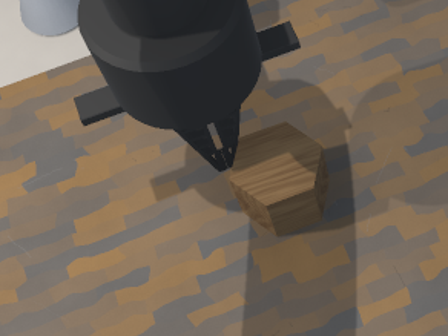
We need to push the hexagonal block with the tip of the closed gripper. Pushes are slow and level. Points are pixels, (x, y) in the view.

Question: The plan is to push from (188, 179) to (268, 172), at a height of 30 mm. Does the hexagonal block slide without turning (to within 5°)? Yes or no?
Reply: Yes
